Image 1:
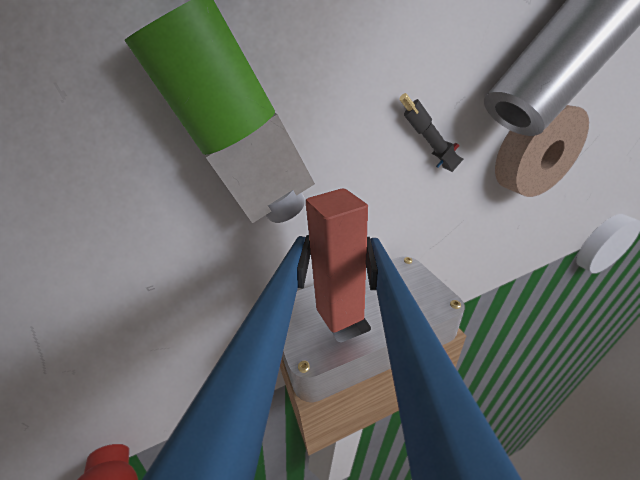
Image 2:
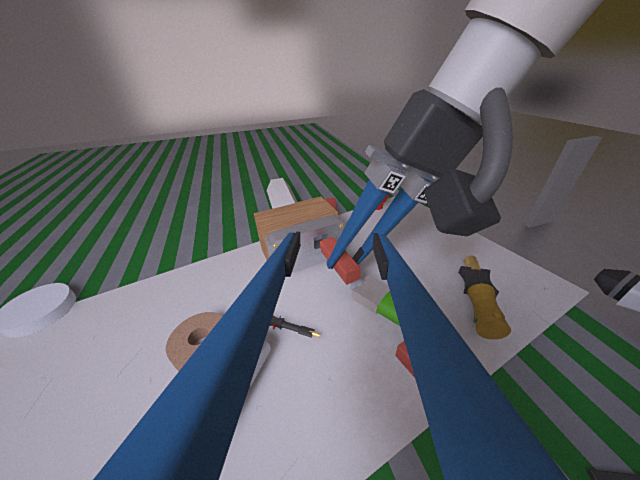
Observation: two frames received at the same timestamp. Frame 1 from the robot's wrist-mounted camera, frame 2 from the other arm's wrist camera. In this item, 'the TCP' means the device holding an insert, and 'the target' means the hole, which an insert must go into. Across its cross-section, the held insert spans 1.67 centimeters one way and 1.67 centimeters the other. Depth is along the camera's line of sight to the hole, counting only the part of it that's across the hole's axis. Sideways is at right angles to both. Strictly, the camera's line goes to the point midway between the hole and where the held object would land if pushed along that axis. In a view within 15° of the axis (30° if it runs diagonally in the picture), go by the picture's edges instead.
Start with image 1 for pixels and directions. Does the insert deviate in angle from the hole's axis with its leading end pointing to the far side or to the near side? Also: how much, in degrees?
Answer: 0 degrees
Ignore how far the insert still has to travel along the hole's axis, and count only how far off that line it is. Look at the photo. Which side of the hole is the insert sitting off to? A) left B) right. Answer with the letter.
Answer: A
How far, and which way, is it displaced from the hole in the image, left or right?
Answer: 3.2 mm left
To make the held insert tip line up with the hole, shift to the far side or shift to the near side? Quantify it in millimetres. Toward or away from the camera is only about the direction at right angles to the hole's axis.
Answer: far side, 1.6 mm
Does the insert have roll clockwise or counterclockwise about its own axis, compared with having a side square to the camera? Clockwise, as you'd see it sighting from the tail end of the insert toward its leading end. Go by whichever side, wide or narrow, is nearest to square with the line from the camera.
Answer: counterclockwise
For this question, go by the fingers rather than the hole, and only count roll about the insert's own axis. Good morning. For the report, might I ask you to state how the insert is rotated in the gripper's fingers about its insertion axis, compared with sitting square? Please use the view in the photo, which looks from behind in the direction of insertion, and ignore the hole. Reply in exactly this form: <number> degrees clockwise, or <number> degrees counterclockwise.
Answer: 30 degrees counterclockwise
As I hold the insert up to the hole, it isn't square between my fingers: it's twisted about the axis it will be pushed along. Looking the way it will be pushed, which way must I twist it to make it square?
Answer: Clockwise
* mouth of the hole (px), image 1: [347, 322]
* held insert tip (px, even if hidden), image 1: [339, 313]
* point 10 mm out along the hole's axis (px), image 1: [347, 307]
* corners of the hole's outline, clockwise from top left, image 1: [322, 315], [355, 303], [373, 329], [338, 343]
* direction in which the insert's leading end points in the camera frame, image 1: [0.06, 0.82, 0.57]
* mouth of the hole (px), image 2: [320, 241]
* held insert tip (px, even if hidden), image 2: [327, 244]
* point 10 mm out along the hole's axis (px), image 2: [324, 246]
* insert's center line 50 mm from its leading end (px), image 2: [350, 272]
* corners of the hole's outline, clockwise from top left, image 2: [313, 237], [327, 233], [327, 245], [314, 249]
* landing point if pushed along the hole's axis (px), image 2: [323, 240]
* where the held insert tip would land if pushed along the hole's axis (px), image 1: [340, 325]
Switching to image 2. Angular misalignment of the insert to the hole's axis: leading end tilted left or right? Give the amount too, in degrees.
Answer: 0 degrees
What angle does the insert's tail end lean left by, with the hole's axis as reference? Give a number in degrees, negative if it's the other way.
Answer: 0
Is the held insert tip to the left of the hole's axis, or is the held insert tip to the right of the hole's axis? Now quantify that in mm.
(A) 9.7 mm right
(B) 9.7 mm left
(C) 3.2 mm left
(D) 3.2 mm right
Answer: D
